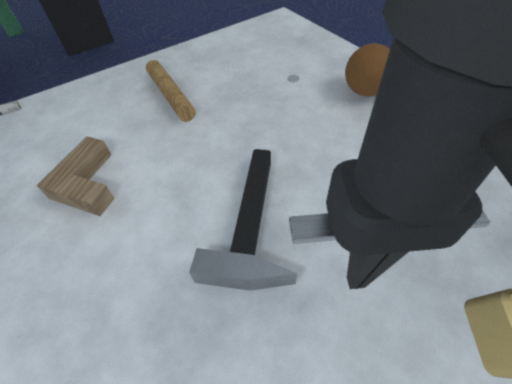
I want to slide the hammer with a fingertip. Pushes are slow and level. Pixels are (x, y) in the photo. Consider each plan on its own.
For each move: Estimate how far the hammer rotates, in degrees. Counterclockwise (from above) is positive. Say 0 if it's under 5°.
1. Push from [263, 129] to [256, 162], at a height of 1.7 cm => 0
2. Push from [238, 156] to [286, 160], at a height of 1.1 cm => -19
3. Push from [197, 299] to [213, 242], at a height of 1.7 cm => -45
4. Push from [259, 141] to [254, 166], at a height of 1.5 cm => 0
